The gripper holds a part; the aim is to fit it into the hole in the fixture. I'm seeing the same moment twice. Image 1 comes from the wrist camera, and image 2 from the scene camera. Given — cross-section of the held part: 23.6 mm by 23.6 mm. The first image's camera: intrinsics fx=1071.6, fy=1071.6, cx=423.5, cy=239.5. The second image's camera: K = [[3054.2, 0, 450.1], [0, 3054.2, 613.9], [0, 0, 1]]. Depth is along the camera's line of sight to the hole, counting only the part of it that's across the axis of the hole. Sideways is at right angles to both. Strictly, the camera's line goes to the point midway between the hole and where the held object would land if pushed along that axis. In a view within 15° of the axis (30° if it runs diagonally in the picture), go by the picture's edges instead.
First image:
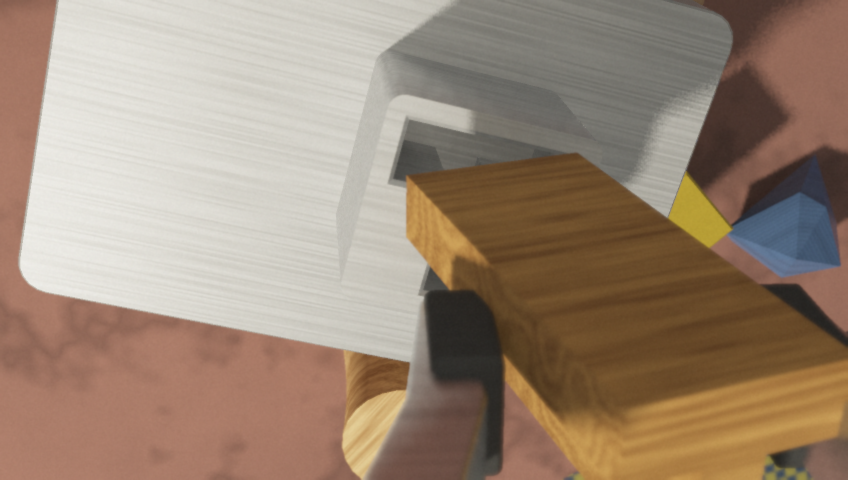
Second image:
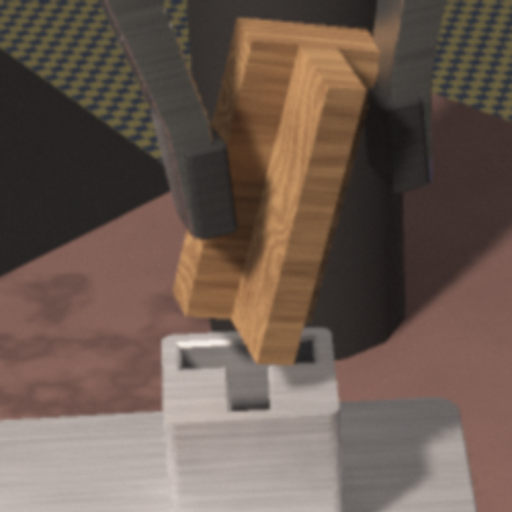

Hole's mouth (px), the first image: [470, 220]
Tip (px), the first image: [490, 247]
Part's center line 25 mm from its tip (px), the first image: [581, 340]
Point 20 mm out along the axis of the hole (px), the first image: [493, 280]
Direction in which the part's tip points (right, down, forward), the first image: [-0.36, -0.41, 0.84]
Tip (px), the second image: [254, 329]
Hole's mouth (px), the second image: [249, 374]
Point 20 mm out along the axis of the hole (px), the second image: [243, 274]
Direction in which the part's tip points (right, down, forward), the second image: [-0.25, 0.81, 0.53]
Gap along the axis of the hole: 8.9 mm
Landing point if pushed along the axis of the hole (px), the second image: [257, 373]
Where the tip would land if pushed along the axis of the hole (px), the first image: [480, 222]
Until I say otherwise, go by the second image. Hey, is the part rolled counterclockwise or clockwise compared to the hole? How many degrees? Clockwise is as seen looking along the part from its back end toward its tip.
15° counterclockwise
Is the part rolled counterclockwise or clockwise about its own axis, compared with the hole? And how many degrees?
15° counterclockwise
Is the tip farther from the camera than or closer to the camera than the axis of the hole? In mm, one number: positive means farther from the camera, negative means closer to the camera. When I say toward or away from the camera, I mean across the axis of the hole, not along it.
0.1
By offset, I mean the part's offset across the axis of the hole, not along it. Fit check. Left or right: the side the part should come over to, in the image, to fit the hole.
Left
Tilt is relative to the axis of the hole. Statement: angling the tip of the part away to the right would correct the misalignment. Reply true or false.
true
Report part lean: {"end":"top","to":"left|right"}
{"end":"top","to":"right"}
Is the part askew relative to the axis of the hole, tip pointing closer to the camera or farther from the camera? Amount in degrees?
1° closer
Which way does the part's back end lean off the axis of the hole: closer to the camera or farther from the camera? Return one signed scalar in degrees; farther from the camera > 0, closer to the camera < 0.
1
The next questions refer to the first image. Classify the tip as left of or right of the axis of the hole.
Right
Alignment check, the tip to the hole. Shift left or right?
Left
